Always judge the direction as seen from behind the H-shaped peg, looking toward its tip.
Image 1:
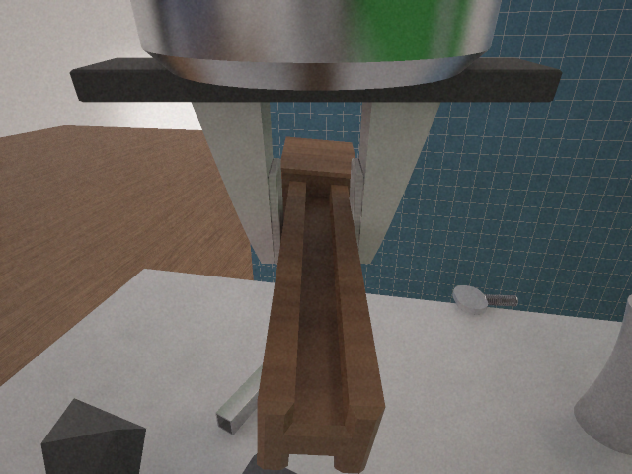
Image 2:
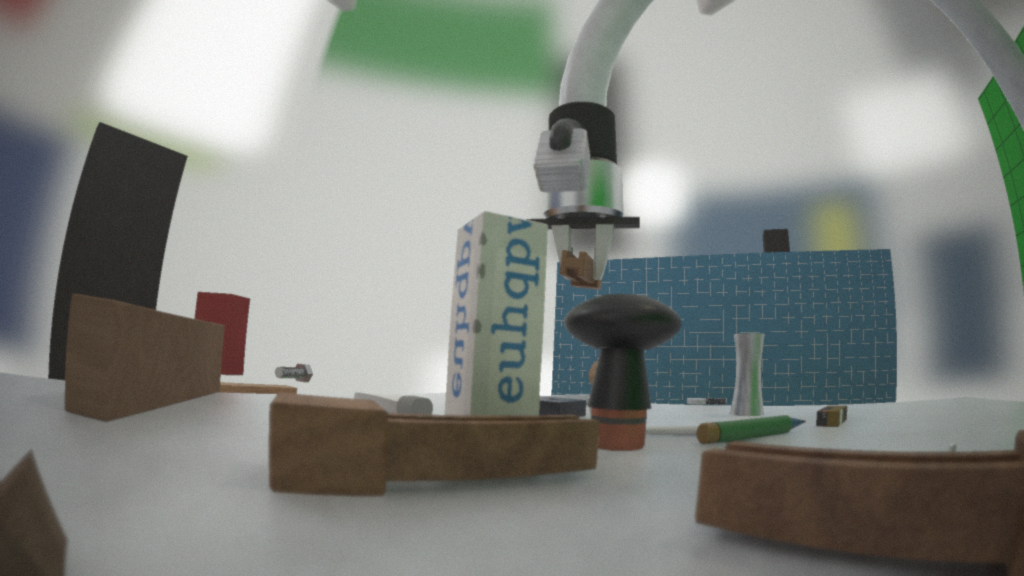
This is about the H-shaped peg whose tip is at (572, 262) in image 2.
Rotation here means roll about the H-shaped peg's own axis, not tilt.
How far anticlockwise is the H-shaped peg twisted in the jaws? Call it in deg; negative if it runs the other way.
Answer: 5.3

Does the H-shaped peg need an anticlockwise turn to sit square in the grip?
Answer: no

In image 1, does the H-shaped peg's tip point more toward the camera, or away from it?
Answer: toward
